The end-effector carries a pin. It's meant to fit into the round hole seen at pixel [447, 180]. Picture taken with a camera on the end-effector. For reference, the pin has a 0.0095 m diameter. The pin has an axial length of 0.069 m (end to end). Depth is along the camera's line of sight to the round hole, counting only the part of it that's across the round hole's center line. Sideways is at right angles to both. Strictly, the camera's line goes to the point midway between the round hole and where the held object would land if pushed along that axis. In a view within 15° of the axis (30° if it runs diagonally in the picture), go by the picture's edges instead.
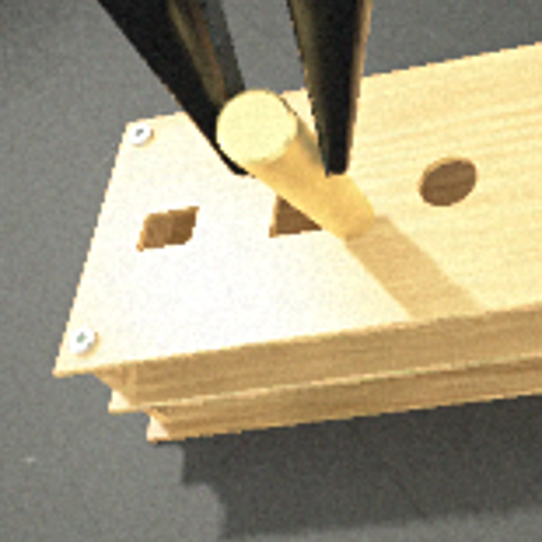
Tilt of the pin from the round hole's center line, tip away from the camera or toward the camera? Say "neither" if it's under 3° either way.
away

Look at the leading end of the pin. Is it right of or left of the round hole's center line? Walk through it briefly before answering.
Tip at [349, 215], round hole at [447, 180]
Gap along the axis ≈ 2.6 mm
Pushed straight in, it lands at [354, 223]
Its miss has a component of 101.3 px left
Scale that way ≈ 5.29 px/mm
Offset = 101.3 / 5.29 = 19.1 mm
=> left
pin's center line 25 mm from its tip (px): [324, 191]
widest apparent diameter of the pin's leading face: 45 px
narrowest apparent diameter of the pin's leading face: 43 px
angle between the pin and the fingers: 32°
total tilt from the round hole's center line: 29°
